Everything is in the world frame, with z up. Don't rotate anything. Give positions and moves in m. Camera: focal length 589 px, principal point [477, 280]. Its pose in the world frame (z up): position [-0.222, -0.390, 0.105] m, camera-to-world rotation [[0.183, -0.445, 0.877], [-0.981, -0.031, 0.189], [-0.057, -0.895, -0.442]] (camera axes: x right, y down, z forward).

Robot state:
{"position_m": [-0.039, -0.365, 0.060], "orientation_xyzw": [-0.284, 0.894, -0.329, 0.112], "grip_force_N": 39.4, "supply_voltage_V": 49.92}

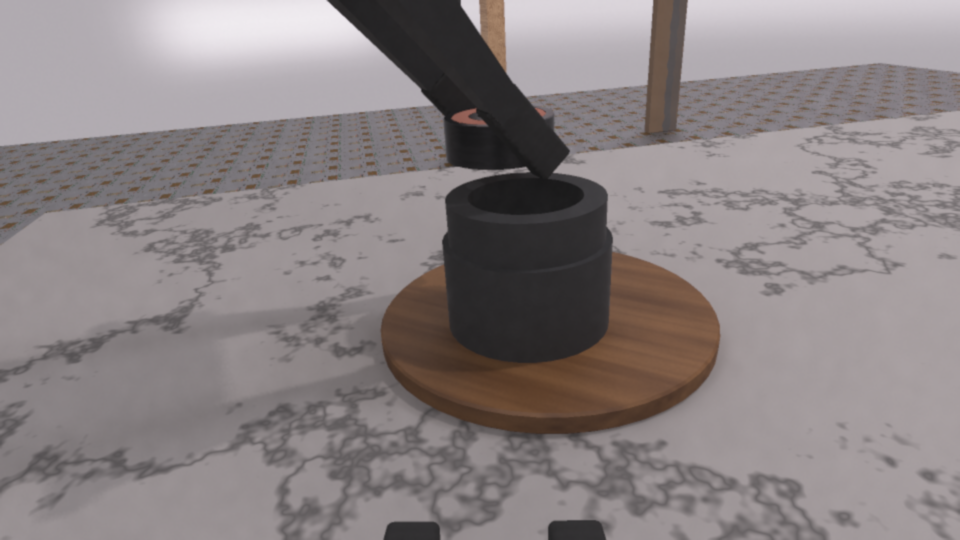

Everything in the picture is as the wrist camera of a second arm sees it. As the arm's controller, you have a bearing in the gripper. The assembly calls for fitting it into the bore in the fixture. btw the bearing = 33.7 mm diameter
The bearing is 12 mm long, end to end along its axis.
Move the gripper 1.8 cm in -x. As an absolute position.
[-0.057, -0.365, 0.060]
